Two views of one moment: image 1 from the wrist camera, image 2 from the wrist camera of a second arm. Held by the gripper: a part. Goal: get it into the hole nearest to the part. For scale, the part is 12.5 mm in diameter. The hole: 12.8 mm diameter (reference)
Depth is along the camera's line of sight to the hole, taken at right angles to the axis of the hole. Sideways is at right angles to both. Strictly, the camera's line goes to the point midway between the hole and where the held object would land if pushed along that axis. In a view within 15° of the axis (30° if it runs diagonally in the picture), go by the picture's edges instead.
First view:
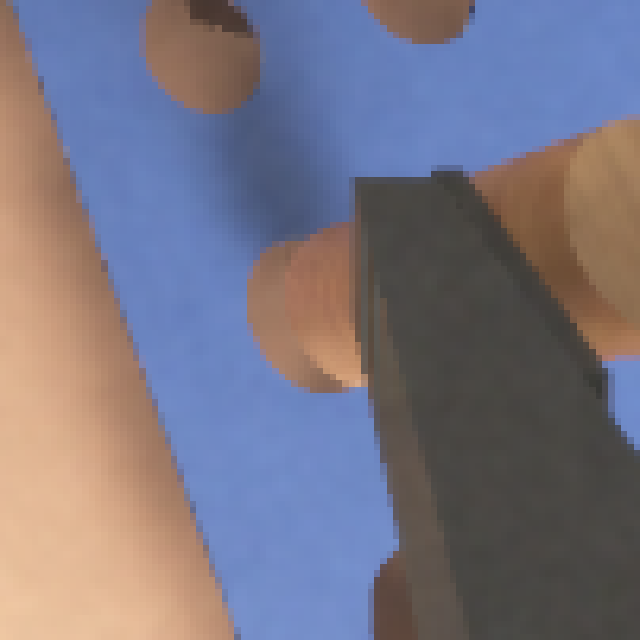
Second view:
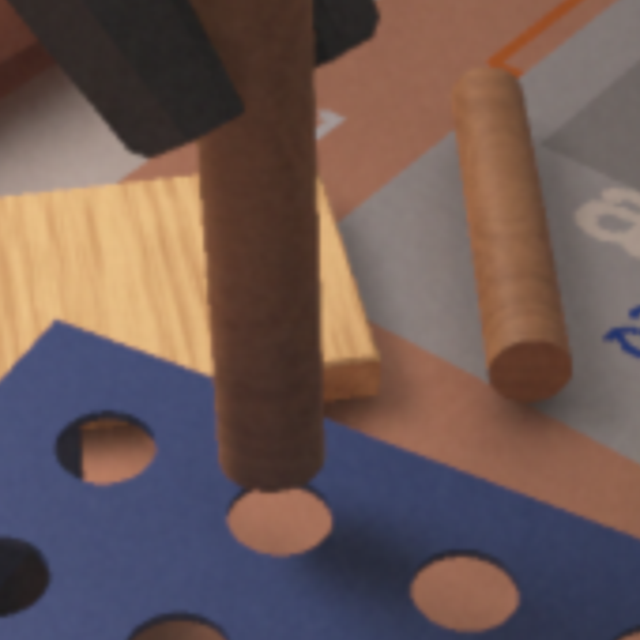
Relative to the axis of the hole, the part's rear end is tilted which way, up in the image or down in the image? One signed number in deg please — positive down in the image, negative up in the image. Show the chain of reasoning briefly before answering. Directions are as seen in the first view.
Tip at (353, 305)
50 mm back along its center line: (556, 256)
If it were straight, that would be at (555, 192)
The difference has a component of 55.8 px down in the image
At about 17.54 px/mm, that's 55.8 / 17.54 = 3.2 mm
Its rear end leans asin(3.2 / 50) = 4° that way, so its tip points up in the image
Answer: 4
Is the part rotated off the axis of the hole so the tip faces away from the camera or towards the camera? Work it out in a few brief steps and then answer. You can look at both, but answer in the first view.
Tip at (353, 305)
50 mm back along its center line: (556, 256)
If it were straight, that would be at (555, 192)
The difference has a component of 32.1 px towards the camera
At about 12.88 px/mm, that's 32.1 / 12.88 = 2.5 mm
Its rear end leans asin(2.5 / 50) = 3° that way, so its tip points away from the camera
Answer: away
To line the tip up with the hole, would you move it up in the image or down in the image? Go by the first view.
up
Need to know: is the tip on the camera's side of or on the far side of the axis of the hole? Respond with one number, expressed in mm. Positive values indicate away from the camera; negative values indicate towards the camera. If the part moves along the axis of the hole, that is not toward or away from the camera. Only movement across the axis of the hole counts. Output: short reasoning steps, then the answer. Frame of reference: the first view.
The first view: tip at (353, 305), hole at (312, 314)
The second view: tip at (272, 457), hole at (280, 515)
Let g be the gap along the axis, d the offset away from the first view's camera, and s the offset downward in the first view
s ≈ 0.9 mm
In the first view it looks 3.7 mm out along the axis: 0.31 g + 0.95 d - 0.01 s = 3.7
In the second view it looks 6.8 mm out along the axis: 0.68 g - 0.69 d + 0.24 s = 6.8
Solving: g = 10.3 mm, d = 0.6 mm
Answer: 0.6
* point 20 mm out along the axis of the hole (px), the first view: (374, 278)
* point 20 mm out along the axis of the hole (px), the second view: (282, 395)
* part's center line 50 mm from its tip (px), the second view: (254, 89)
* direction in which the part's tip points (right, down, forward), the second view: [0.07, 0.73, 0.68]
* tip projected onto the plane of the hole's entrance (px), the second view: (271, 516)
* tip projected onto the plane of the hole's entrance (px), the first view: (323, 322)
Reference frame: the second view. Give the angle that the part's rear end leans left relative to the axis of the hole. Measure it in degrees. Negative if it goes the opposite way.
3
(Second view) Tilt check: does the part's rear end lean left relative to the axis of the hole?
yes
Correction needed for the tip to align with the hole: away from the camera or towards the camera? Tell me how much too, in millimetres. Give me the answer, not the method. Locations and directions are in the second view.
away, 0.2 mm
